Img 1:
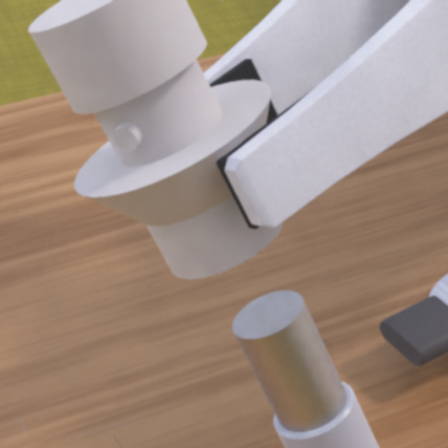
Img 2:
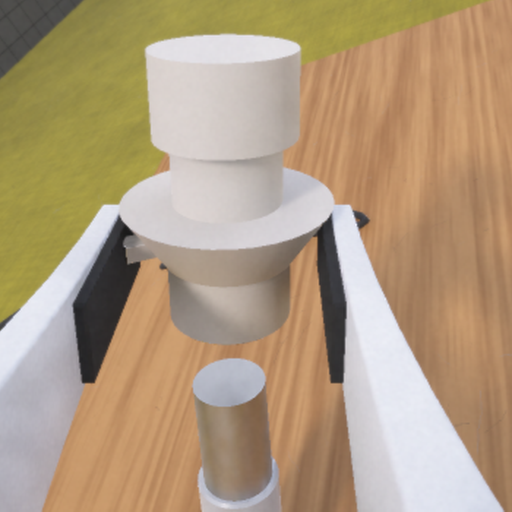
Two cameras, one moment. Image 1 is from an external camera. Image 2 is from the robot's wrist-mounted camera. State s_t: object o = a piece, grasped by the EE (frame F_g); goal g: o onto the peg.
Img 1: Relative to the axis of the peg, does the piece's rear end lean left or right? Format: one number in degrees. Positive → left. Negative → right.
1
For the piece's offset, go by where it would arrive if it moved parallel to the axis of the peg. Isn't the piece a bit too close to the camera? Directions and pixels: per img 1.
No
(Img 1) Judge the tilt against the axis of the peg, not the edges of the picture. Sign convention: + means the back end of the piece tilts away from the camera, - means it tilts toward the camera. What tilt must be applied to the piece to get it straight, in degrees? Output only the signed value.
-3
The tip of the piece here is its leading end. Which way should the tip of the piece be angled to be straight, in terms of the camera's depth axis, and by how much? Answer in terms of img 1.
Away from the camera, 3°
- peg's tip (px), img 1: (267, 314)
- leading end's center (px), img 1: (227, 243)
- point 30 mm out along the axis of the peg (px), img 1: (208, 192)
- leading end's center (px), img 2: (230, 309)
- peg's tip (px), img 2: (229, 381)
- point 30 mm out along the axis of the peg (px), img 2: (216, 257)
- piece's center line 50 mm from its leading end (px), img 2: (224, 72)
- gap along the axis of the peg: 17.7 mm
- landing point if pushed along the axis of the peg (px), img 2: (237, 380)
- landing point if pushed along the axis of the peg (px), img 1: (261, 313)
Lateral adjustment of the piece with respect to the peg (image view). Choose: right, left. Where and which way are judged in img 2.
Left
